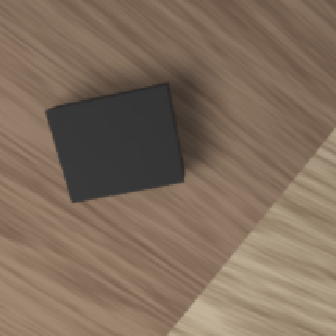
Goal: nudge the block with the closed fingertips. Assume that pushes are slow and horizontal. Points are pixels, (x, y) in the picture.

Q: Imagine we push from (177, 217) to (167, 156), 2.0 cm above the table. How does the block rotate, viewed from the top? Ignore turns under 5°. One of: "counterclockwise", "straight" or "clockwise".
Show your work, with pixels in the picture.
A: In the picture, it goes mostly up.
The center of mass is at (119, 143).
The push's line passes right of the center of mass.
Pushing up, right of the center of mass, turns it counterclockwise.
Answer: counterclockwise
